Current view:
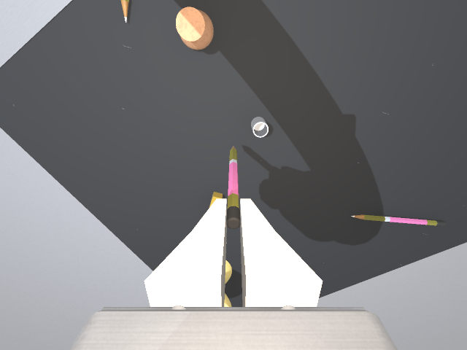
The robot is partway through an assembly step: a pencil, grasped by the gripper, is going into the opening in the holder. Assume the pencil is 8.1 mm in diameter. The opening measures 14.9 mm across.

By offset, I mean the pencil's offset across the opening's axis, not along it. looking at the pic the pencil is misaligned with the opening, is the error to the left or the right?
to the left
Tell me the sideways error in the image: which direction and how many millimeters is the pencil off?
Left, 33 mm
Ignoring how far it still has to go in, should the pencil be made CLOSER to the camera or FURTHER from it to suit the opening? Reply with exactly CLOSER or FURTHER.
CLOSER
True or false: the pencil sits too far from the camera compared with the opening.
True
